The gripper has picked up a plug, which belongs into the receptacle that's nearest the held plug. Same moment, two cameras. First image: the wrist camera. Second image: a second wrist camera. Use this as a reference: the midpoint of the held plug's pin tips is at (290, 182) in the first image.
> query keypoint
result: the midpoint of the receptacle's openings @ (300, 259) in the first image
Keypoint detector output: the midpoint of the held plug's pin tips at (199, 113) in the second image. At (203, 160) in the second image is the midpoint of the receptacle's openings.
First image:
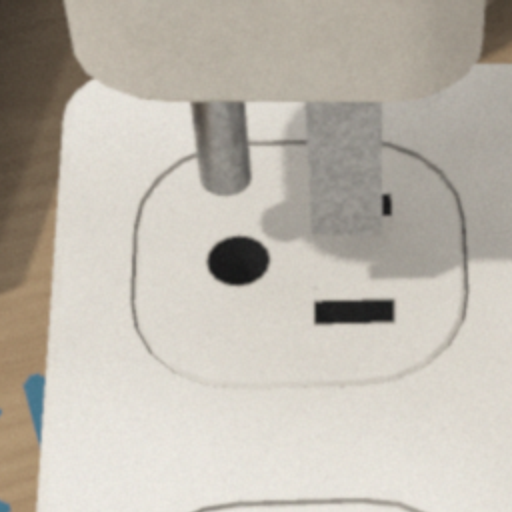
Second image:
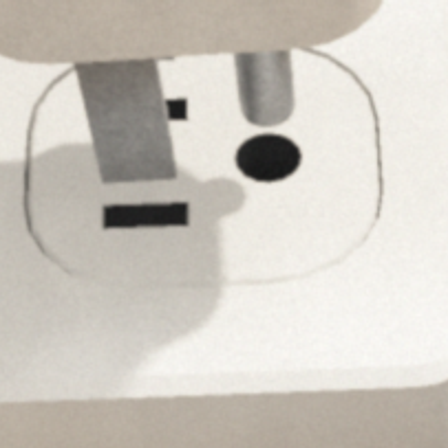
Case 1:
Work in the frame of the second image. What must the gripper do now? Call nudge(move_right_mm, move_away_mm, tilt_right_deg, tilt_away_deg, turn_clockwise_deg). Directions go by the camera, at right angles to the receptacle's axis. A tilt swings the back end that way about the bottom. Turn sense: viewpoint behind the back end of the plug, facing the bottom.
nudge(-0.1, 2.5, 2, 5, 0)
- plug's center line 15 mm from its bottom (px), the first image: (281, 42)
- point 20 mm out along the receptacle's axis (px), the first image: (281, 100)
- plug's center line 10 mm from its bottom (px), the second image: (185, 25)
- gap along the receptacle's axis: 7.7 mm
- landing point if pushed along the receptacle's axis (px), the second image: (206, 180)
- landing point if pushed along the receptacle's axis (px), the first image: (296, 238)
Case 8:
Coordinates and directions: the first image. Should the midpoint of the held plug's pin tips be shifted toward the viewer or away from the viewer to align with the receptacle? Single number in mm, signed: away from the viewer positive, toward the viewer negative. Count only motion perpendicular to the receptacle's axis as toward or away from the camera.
-2.5
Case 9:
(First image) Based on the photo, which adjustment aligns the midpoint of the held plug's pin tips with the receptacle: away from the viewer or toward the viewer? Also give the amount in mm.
toward, 2.5 mm
